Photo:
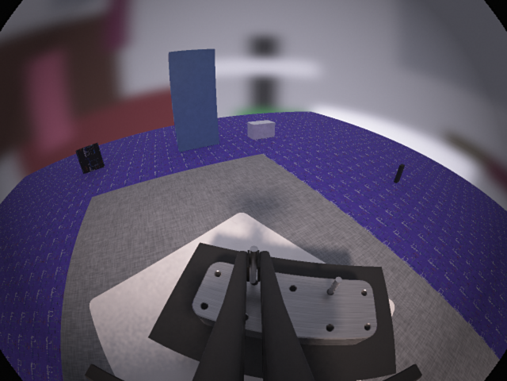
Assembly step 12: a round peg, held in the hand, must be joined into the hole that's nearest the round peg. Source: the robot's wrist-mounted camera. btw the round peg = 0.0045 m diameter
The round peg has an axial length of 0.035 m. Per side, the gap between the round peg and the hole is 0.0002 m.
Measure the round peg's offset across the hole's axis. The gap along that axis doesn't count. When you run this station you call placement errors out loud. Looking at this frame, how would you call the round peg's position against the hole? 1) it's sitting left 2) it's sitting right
1
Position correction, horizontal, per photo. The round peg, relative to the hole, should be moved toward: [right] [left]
Right
